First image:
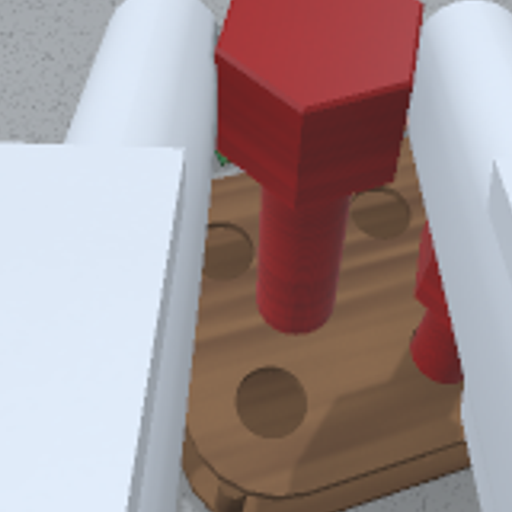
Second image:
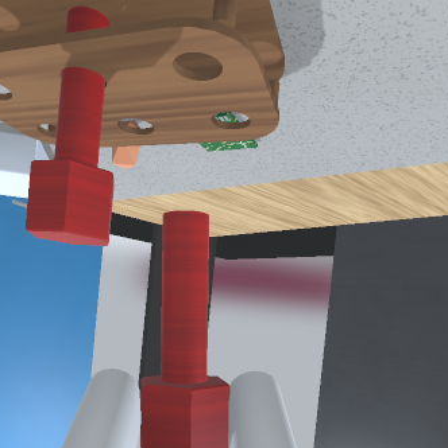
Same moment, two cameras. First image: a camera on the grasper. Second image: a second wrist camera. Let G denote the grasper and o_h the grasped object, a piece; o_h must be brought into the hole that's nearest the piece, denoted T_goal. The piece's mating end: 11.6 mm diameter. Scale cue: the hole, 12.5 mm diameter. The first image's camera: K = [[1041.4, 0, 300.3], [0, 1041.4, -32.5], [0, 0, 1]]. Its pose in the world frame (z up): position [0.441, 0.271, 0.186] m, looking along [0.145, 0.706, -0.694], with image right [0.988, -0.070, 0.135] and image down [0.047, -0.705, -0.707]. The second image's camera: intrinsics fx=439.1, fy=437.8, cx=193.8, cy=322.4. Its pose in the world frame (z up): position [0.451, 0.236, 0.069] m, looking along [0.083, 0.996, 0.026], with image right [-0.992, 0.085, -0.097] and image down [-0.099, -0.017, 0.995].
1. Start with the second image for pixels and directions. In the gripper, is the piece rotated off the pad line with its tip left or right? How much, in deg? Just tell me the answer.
0°
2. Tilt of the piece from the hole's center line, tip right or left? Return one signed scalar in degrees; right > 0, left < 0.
-5
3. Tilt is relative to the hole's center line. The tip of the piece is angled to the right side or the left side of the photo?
It is angled to the left side.
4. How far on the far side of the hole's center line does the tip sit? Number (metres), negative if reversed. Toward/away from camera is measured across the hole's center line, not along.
-0.0001
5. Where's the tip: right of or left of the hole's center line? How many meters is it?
Right, 0.0007 m
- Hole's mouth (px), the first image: (271, 401)
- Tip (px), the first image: (295, 297)
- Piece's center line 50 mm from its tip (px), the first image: (317, 80)
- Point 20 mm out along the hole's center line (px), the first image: (286, 349)
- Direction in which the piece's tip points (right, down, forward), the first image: [-0.05, 0.71, 0.70]
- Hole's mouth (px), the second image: (197, 67)
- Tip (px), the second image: (186, 215)
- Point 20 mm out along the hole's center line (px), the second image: (189, 148)
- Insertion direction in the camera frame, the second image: [0.10, -0.99, -0.03]
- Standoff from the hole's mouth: 0.0366 m
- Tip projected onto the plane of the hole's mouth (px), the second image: (200, 67)
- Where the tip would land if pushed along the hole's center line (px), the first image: (267, 401)
